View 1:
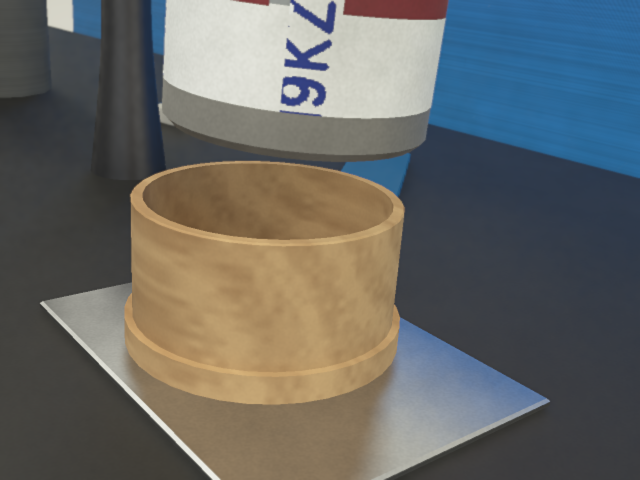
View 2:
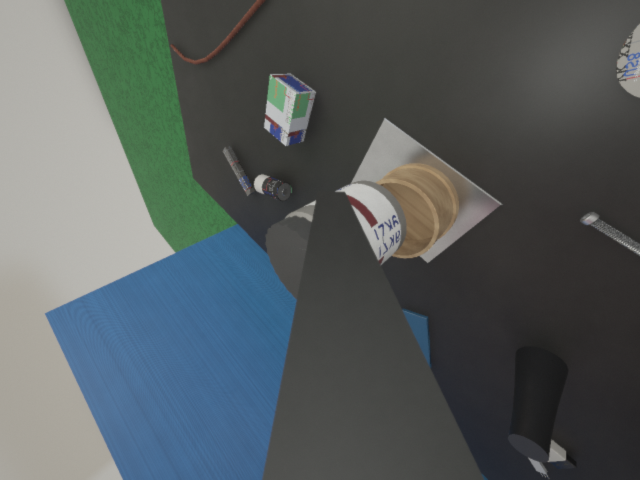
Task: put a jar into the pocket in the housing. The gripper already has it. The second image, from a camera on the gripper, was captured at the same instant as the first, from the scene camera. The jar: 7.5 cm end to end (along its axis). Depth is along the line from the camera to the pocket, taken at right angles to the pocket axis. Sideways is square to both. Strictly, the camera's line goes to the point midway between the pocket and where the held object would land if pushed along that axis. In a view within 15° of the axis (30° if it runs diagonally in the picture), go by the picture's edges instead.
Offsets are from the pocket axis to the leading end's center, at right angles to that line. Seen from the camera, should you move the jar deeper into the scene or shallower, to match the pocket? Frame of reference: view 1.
Deeper

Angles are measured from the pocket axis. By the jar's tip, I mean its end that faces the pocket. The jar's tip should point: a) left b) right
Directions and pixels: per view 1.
b

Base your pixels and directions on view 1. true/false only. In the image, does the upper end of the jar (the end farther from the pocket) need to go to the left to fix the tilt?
true

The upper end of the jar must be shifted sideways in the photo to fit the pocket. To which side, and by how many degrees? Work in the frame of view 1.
Left, 3°

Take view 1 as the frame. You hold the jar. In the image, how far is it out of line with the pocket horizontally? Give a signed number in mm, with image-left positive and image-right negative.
-5.1 mm
